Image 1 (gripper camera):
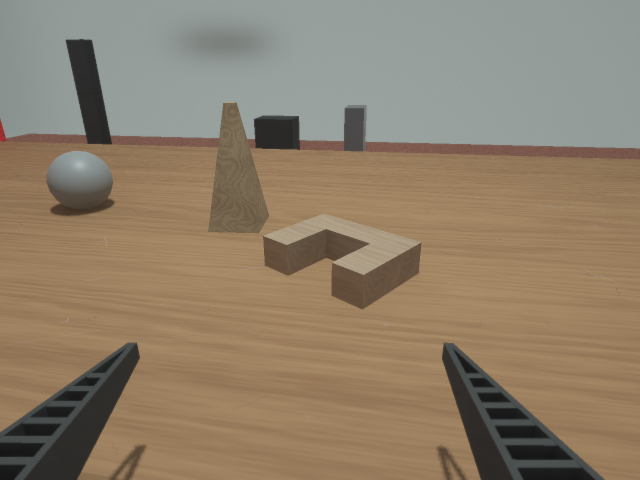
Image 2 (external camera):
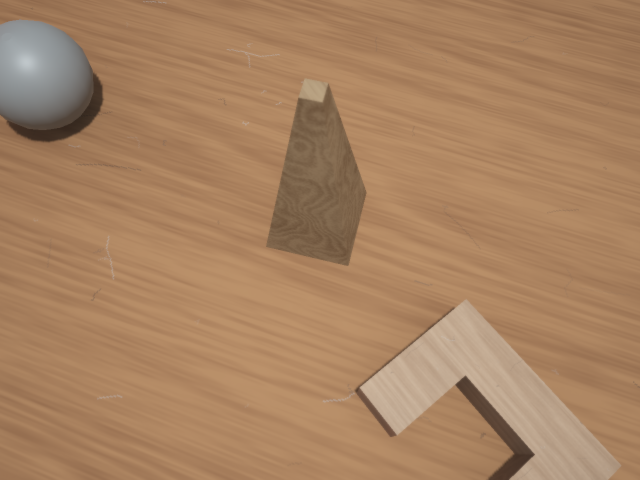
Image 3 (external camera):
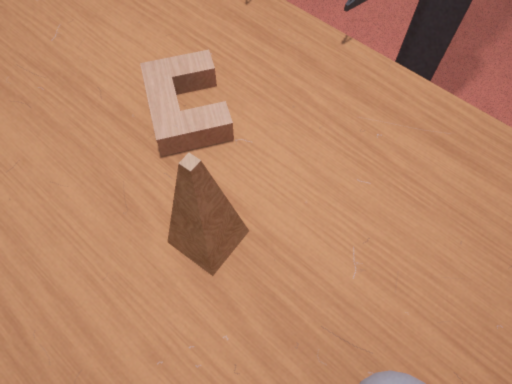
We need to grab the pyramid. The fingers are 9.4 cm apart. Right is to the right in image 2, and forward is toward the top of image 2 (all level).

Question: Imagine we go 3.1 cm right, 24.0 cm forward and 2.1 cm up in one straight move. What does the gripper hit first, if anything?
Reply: The pyramid
